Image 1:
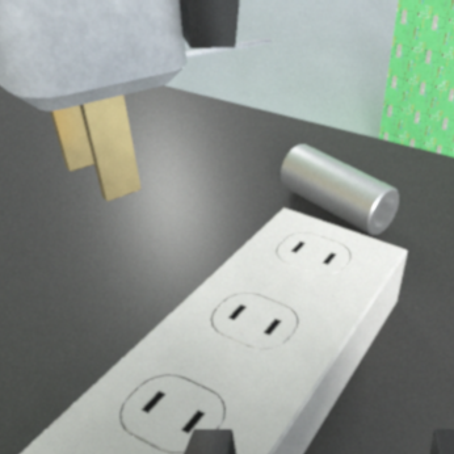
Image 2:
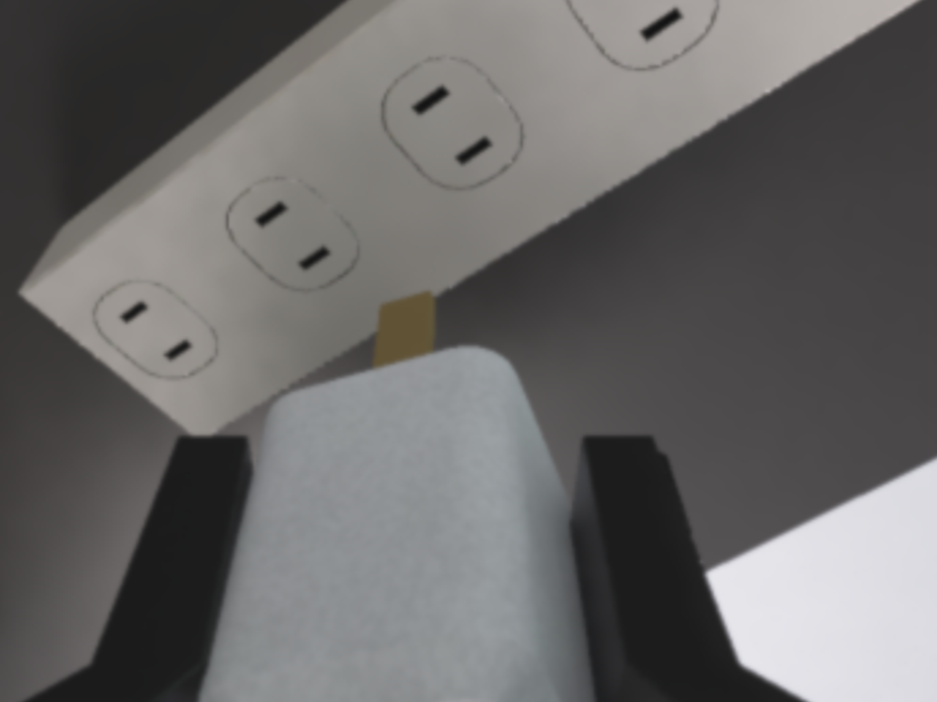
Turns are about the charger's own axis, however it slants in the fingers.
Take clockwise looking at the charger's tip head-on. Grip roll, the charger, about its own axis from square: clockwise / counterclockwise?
Clockwise
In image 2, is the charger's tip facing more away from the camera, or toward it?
Away
